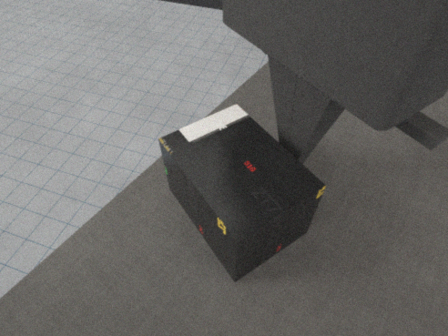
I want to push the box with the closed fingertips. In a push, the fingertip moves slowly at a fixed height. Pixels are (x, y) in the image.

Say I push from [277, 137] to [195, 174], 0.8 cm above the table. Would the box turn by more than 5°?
Yes.
